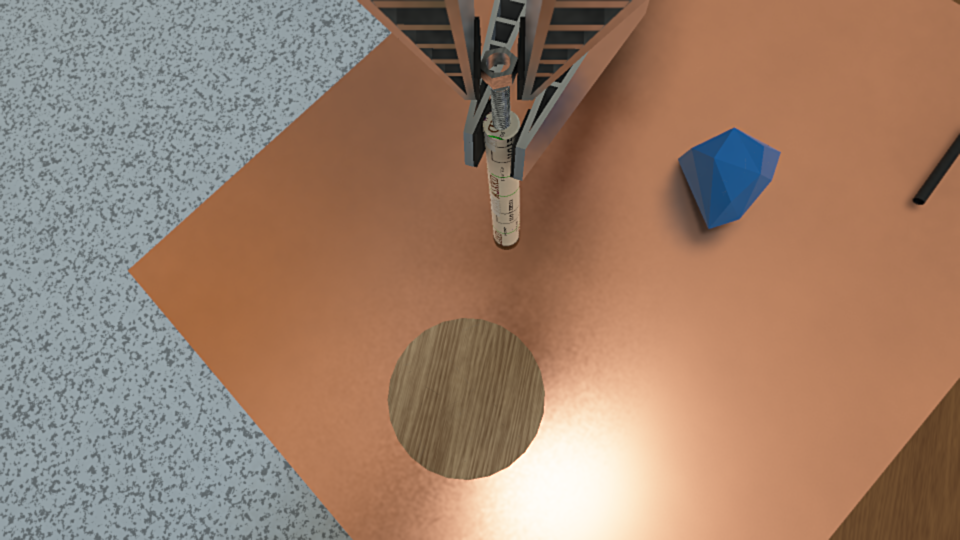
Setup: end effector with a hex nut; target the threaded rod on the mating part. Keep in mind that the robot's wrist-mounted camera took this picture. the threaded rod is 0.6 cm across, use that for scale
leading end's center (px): (499,74)
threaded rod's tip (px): (499,83)
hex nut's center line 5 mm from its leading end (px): (498,62)
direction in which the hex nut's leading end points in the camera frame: [0.11, 0.32, 0.94]
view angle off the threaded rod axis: 38°
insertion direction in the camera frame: [0.06, 0.34, 0.94]
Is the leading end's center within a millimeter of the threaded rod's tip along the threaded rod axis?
no
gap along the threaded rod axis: 2.9 mm
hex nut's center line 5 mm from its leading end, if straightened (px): (499,62)
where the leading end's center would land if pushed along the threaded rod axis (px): (500,80)
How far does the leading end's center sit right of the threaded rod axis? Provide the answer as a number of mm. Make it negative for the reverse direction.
0.1
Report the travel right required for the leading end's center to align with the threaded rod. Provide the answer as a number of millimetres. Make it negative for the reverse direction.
-0.1
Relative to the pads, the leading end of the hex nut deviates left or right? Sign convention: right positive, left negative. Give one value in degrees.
5
